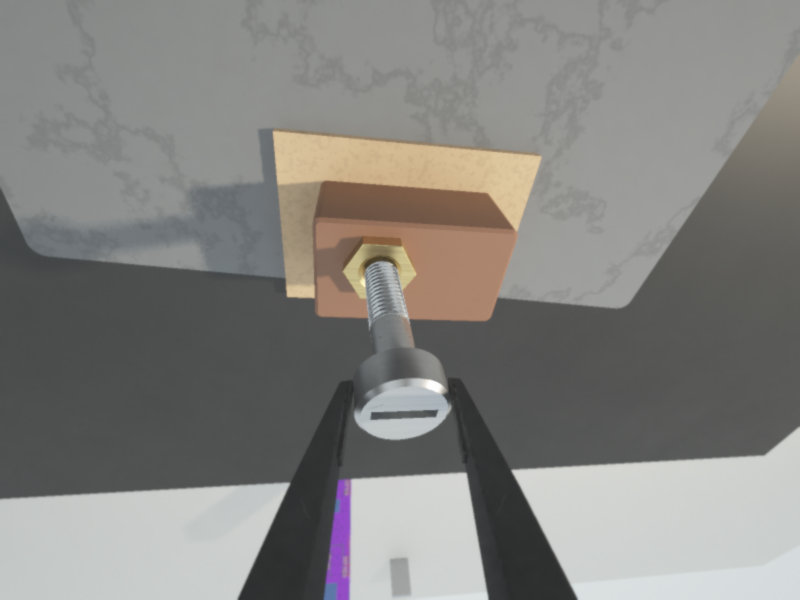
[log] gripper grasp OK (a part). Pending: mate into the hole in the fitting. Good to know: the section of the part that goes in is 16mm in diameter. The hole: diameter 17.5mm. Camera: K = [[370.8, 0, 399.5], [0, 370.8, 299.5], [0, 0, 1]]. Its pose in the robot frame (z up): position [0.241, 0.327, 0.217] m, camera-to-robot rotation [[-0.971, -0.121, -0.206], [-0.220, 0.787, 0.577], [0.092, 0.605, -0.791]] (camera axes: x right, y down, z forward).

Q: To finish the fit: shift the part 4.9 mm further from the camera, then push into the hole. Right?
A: No. Tilt the part's rear end 2.4° to the left, pivoting on its tip. Then make that move, and push it straight in.
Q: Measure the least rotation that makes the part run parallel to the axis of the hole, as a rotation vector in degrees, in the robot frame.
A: [1, 3, 0]
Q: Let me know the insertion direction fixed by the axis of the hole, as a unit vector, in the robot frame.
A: [0.00, 0.00, -1.00]
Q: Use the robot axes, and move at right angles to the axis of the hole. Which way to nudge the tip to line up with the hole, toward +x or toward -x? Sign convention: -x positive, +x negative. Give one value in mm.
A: 0.9
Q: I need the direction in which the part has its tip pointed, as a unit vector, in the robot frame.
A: [0.05, -0.02, -1.00]
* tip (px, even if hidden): (381, 274)
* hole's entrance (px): (380, 273)
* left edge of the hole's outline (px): (362, 275)
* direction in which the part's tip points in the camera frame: [-0.13, -0.62, 0.77]
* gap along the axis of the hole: 8.4 mm
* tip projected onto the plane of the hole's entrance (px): (380, 265)
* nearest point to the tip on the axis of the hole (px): (380, 283)
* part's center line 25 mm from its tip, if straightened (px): (384, 308)
